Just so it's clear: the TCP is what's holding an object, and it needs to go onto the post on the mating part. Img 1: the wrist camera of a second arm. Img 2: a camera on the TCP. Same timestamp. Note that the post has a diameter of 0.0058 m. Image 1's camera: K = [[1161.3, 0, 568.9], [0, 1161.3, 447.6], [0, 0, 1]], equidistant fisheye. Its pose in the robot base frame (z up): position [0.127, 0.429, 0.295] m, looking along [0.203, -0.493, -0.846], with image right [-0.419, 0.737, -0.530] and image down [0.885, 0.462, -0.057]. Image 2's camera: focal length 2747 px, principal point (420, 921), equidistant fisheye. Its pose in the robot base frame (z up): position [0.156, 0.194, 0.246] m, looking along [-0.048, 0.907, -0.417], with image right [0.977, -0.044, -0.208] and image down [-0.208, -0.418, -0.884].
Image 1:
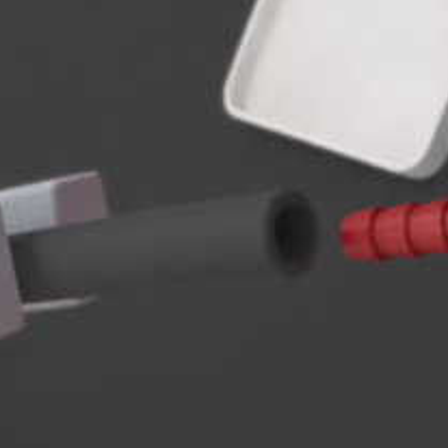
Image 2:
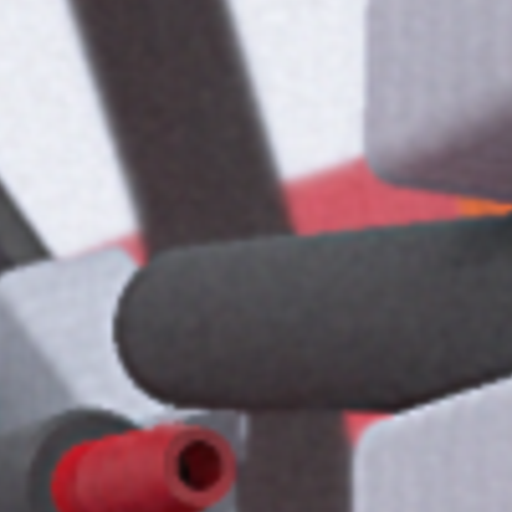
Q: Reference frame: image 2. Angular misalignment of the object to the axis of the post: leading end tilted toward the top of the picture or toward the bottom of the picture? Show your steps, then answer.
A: Leading end at (187, 328)
30 mm back along its center line: (437, 317)
If it were straight, that would be at (441, 247)
The difference has a component of 66.9 px toward the bottom of the picture
At about 21.82 px/mm, that's 66.9 / 21.82 = 3.1 mm
Its rear end leans asin(3.1 / 30) = 6° that way, so its leading end points toward the top of the picture
Answer: Up
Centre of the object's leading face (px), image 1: (293, 233)
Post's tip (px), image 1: (350, 237)
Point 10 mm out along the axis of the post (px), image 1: (272, 247)
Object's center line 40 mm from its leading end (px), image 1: (45, 265)
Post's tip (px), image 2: (199, 466)
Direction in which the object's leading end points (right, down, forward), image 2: [-0.46, -0.18, 0.87]
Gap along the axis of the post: 2.2 mm
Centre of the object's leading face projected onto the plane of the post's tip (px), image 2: (172, 333)
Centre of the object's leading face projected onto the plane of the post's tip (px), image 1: (311, 230)
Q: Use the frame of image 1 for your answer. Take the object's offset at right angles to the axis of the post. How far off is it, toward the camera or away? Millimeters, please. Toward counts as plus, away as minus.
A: +7.5 mm
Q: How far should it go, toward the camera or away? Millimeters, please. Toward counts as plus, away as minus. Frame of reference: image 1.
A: -7.5 mm
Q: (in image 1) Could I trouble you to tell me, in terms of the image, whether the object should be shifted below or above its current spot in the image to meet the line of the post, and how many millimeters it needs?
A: Below, 1.2 mm
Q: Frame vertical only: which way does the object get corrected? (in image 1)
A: Toward the bottom
